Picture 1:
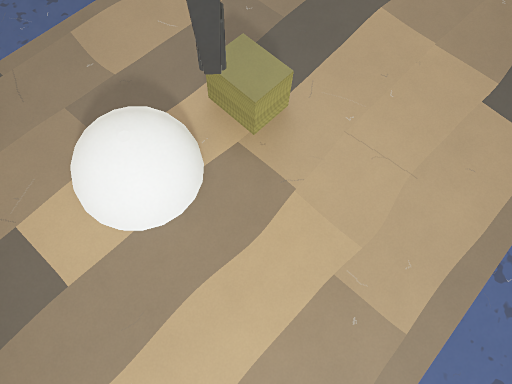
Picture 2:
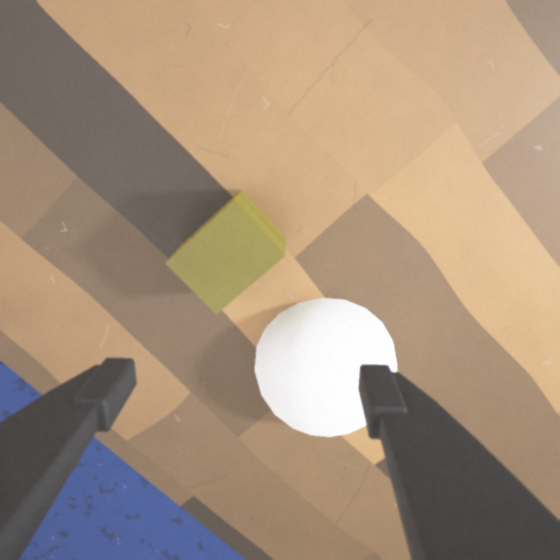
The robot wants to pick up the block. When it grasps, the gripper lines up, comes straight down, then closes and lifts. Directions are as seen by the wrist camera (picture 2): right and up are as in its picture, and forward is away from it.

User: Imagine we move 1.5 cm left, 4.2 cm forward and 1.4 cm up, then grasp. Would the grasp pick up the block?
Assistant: No

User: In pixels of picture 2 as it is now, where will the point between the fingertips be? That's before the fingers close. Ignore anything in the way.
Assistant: (210, 305)

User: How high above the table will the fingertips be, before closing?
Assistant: 2.9 cm

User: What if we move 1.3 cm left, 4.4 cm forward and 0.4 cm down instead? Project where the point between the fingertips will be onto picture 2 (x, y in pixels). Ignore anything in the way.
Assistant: (215, 359)

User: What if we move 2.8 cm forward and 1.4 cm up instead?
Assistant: (253, 308)

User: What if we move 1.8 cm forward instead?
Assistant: (251, 361)

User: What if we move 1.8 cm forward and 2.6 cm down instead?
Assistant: (251, 456)

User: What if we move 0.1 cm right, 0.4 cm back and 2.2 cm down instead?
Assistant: (248, 475)

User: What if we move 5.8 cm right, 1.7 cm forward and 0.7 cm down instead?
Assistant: (464, 388)
